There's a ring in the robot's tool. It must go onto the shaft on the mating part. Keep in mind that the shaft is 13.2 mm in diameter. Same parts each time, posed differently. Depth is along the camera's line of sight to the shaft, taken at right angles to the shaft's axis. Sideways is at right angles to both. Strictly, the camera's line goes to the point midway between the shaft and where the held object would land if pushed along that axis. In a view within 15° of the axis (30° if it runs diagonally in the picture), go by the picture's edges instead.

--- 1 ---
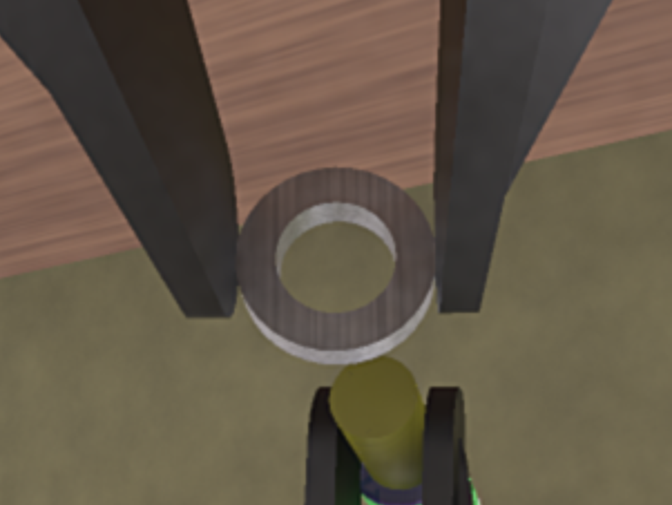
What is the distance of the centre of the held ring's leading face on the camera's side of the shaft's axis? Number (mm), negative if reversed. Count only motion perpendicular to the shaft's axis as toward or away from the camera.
-4.1
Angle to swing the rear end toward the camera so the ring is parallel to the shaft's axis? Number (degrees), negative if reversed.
-6.7
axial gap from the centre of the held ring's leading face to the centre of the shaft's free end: 28.3 mm

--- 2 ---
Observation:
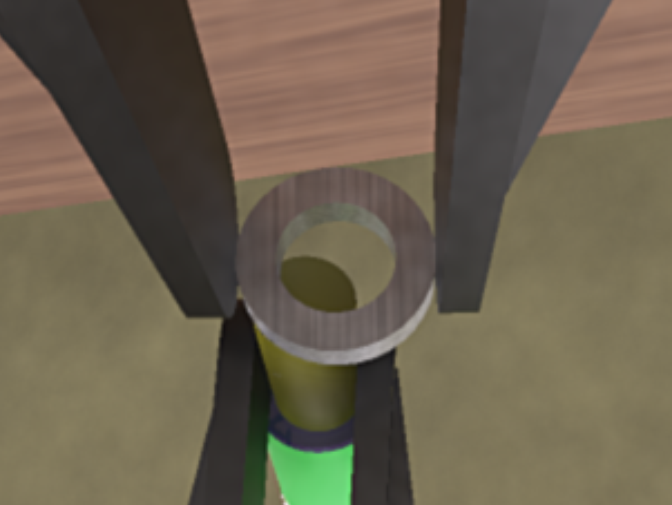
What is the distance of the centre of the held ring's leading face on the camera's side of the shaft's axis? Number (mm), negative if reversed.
-2.6
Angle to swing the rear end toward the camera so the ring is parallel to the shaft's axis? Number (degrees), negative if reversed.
-5.3
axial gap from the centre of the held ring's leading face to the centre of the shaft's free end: 1.2 mm

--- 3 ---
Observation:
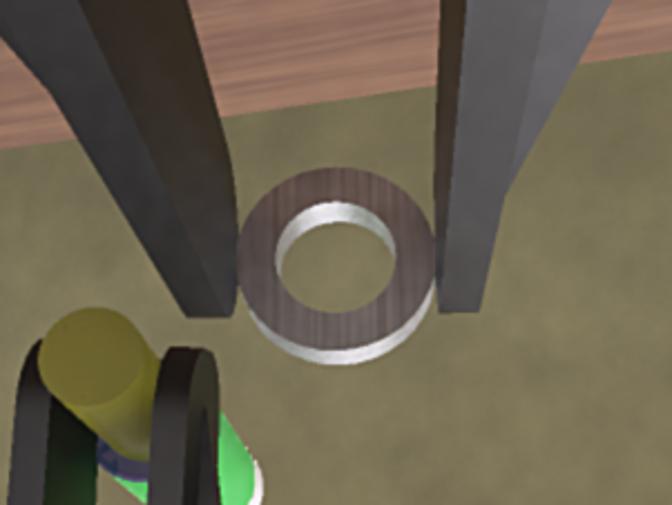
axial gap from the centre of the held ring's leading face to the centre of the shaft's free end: 3.1 mm

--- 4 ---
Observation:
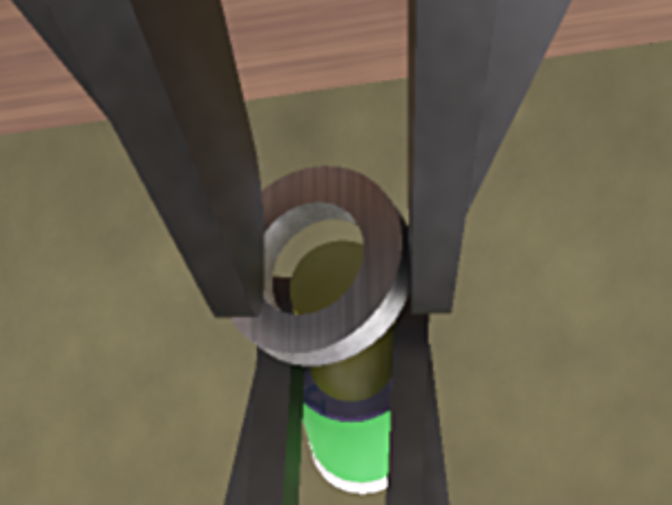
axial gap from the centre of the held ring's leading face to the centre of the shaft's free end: 4.2 mm

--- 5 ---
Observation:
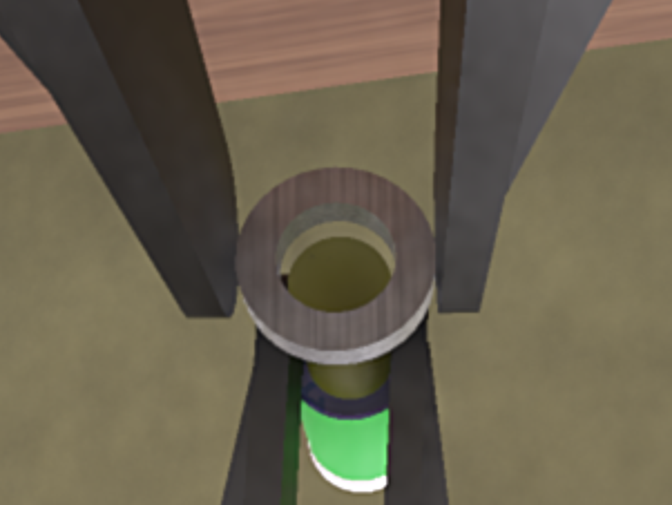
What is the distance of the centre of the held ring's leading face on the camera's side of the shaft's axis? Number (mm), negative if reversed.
0.0
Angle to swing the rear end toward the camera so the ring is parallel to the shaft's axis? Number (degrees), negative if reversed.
0.0
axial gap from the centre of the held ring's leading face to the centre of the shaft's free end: 3.0 mm

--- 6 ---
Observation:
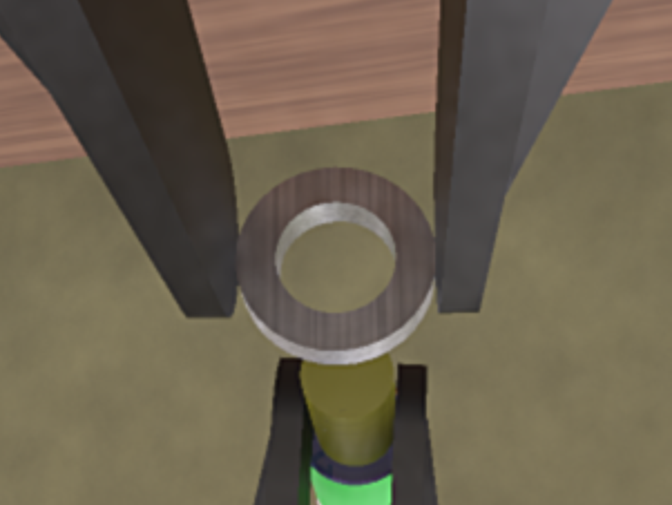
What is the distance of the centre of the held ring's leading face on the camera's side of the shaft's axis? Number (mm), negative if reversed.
-5.6
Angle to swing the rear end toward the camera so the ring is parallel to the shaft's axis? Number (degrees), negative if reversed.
0.0
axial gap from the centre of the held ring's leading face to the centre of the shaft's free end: 20.6 mm

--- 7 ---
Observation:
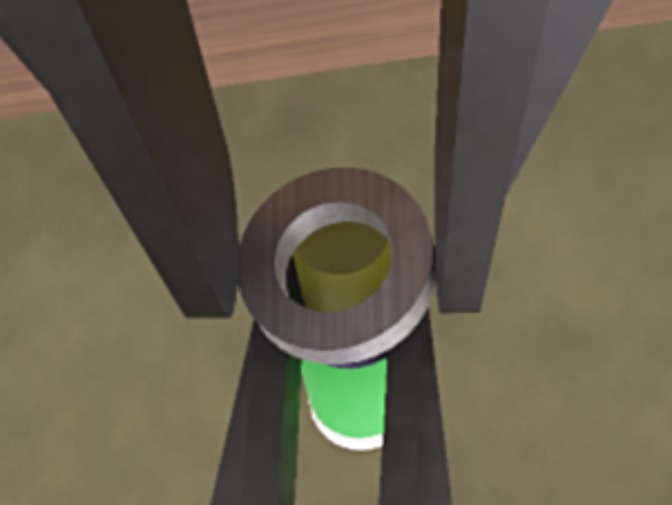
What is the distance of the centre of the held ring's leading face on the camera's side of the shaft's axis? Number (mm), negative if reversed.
+8.8
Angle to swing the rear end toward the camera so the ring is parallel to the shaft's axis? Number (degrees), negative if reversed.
+2.0
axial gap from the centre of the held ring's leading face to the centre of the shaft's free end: 5.0 mm

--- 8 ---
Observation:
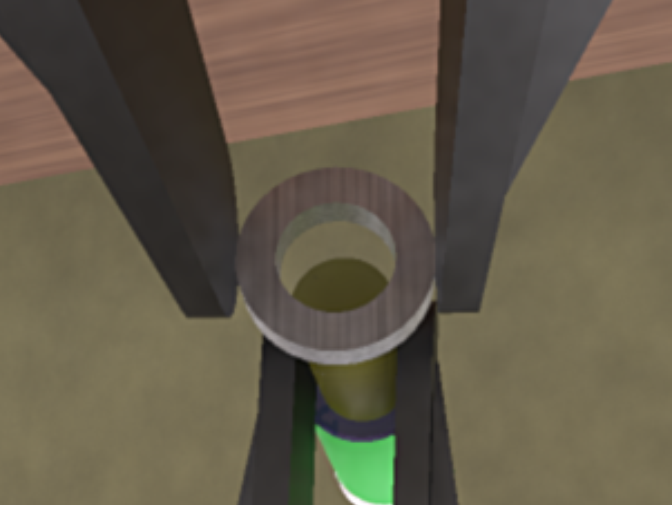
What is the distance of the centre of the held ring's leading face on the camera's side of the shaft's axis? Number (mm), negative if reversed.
-2.6
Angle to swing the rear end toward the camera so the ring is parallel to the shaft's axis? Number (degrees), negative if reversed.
-2.5
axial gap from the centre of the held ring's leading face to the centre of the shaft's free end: 3.3 mm
